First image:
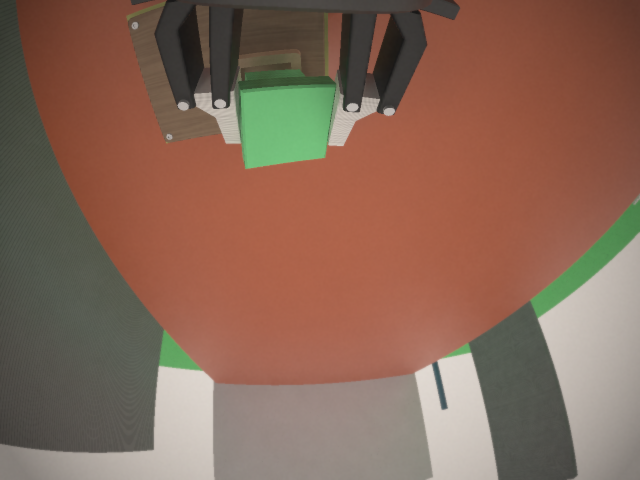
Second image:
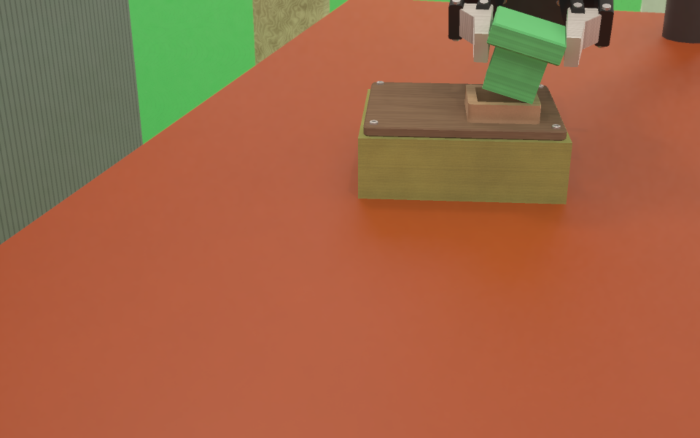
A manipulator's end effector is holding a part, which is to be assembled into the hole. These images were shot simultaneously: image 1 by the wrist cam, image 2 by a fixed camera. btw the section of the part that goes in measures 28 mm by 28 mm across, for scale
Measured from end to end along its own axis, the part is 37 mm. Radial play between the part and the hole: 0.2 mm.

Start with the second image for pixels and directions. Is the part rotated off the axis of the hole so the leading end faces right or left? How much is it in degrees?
left, 15°
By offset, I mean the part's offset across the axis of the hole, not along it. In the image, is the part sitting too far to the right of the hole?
Yes
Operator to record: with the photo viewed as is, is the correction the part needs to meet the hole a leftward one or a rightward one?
Leftward
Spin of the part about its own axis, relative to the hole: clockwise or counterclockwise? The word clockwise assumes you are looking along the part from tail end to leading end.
clockwise
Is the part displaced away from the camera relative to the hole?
No
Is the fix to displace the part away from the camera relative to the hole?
Yes
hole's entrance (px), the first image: (266, 89)
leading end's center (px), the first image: (271, 94)
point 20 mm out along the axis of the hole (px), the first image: (262, 103)
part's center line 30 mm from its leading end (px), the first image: (285, 120)
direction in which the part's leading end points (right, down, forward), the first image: [-0.34, -0.77, 0.54]
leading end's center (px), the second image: (508, 88)
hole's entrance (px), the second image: (502, 94)
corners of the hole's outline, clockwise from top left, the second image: (475, 87), (525, 88), (531, 102), (477, 101)
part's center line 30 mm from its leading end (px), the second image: (527, 36)
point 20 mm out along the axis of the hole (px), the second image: (504, 59)
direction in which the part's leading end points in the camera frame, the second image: [-0.25, 0.85, 0.47]
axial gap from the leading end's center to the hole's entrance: 4.3 mm
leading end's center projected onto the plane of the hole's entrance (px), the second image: (508, 95)
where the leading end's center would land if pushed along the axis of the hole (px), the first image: (272, 91)
